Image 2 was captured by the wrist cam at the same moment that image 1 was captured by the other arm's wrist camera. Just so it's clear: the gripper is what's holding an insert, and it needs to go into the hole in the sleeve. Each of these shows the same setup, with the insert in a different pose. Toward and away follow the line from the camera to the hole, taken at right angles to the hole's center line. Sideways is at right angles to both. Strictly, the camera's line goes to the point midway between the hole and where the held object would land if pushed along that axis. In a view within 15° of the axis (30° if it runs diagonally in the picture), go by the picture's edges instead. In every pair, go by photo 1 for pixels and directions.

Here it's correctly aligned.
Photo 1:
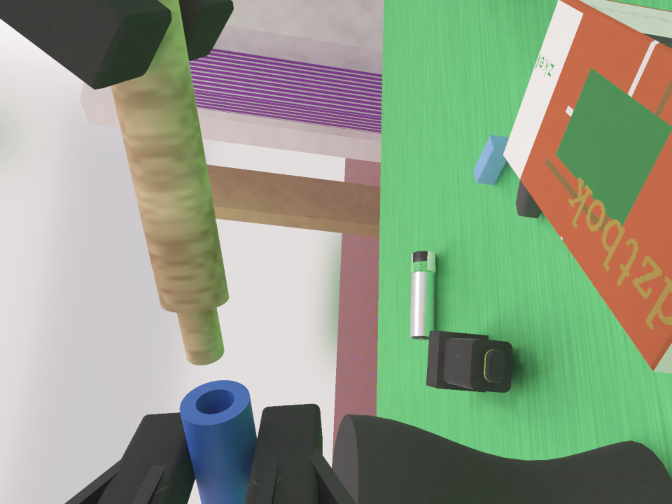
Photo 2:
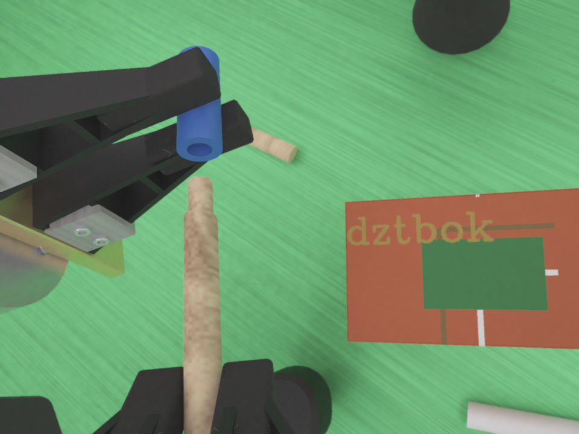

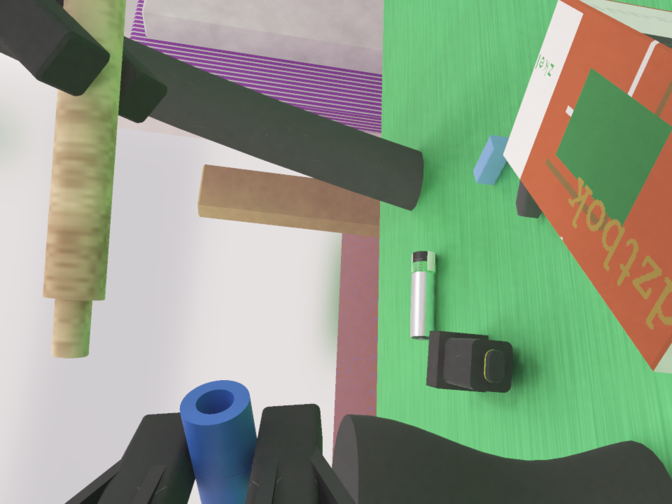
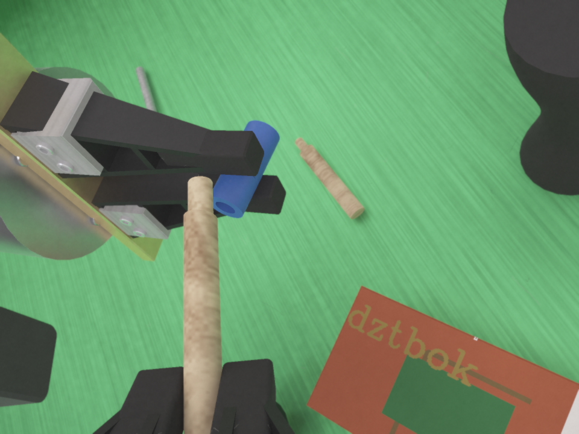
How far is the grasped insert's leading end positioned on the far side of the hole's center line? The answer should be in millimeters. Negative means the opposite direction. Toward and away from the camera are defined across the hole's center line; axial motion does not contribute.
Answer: 14.6

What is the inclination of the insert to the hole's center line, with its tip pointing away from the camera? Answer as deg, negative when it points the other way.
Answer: -21
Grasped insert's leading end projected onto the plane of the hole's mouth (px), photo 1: [79, 385]

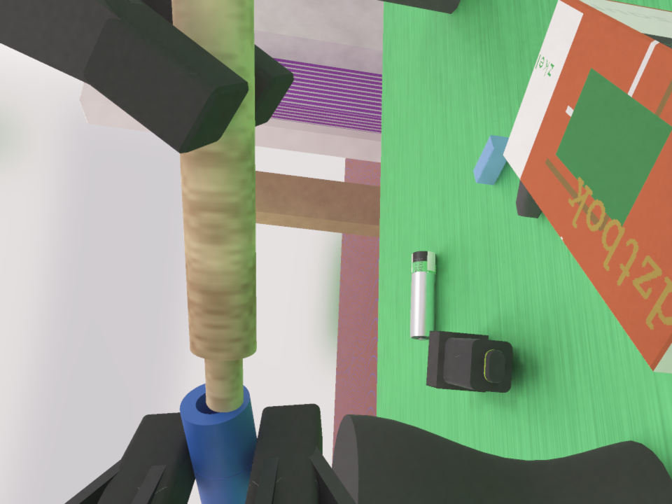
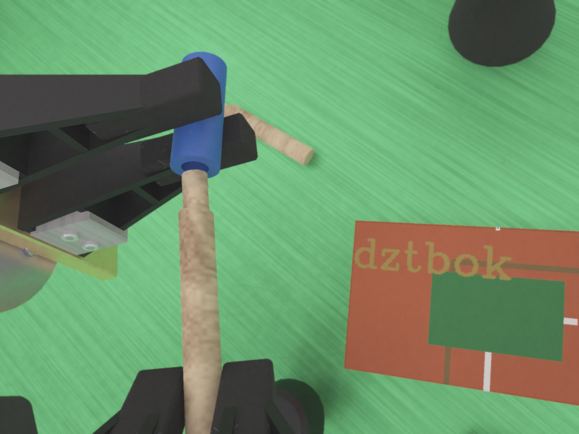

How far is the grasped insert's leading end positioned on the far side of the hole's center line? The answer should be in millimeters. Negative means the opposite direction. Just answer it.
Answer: -1.3

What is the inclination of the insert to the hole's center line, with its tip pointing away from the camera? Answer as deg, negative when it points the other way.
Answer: -2
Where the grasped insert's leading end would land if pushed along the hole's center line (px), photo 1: [225, 404]
